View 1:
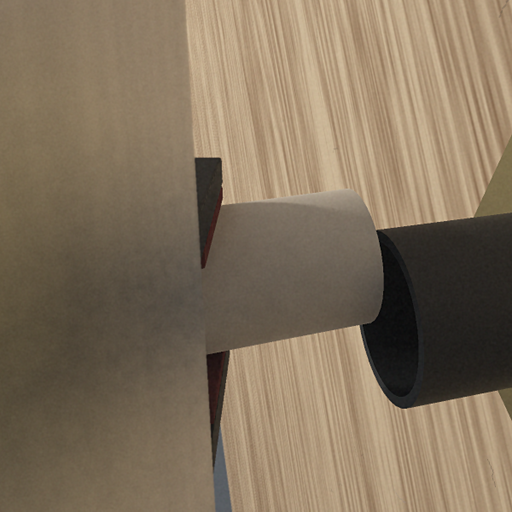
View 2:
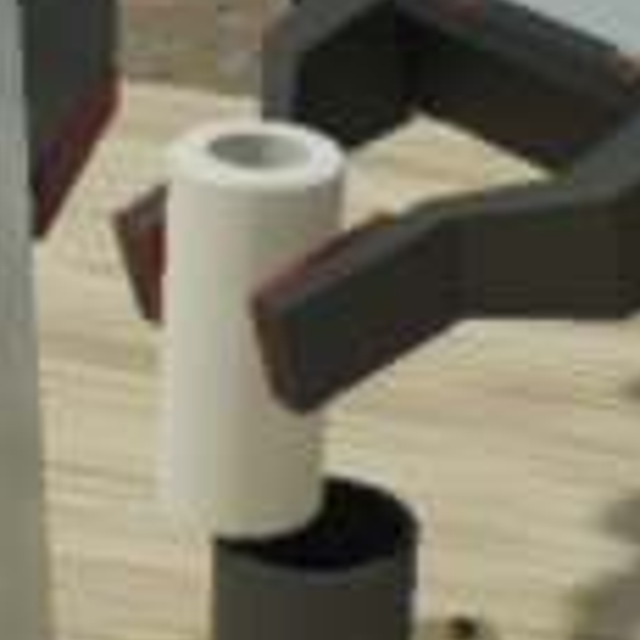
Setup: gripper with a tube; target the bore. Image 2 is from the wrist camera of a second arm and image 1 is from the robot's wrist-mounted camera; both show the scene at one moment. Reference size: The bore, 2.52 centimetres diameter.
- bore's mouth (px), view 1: (385, 317)
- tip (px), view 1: (355, 255)
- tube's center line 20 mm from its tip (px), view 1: (238, 274)
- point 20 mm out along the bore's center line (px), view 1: (266, 337)
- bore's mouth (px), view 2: (315, 524)
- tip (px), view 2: (239, 495)
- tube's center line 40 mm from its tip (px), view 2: (254, 221)
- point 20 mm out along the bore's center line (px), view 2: (320, 394)
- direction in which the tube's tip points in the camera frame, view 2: [-0.08, 0.86, 0.50]
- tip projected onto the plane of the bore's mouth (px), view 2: (238, 514)
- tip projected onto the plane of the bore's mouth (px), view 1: (371, 253)
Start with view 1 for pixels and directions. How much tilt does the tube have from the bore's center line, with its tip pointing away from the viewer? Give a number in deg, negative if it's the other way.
2
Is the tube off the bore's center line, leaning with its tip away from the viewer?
yes
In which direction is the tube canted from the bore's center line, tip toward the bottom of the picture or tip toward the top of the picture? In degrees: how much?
up, 1 deg
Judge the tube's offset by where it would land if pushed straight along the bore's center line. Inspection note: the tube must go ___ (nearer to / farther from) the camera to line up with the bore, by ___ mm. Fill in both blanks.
Nearer to, 1.5 mm
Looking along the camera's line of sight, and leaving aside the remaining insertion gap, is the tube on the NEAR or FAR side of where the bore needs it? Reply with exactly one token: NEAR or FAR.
FAR
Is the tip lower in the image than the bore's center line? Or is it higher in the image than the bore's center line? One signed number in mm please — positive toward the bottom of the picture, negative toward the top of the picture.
-10.7
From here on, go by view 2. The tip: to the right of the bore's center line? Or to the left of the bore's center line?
left
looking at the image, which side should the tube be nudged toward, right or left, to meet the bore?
right
